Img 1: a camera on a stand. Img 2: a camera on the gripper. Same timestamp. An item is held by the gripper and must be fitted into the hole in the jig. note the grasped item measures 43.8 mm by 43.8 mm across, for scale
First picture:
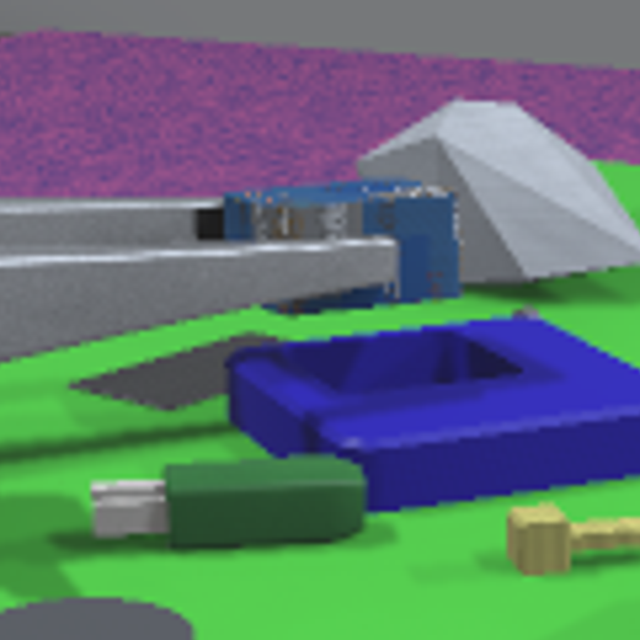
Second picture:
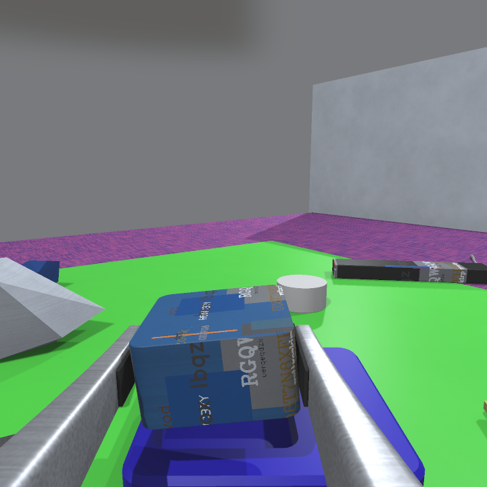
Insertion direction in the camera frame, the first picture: [0.02, 0.94, 0.34]
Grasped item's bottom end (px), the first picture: [344, 296]
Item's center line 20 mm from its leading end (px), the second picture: [217, 322]
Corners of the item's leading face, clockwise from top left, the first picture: [224, 294], [397, 276], [469, 297], [285, 317]
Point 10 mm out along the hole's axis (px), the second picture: [227, 379]
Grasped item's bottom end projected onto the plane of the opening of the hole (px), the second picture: [224, 428]
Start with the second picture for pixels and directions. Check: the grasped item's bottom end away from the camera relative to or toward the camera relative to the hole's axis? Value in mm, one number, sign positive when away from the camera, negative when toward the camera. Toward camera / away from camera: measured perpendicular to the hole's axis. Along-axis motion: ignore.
-13.5
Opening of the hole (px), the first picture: [400, 361]
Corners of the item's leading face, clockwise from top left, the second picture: [168, 356], [286, 345], [302, 417], [138, 431]
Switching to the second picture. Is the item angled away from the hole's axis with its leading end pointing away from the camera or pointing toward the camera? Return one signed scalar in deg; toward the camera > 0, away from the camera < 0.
0
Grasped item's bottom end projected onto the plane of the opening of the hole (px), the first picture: [345, 367]
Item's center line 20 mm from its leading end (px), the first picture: [339, 208]
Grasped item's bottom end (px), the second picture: [224, 381]
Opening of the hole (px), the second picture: [227, 404]
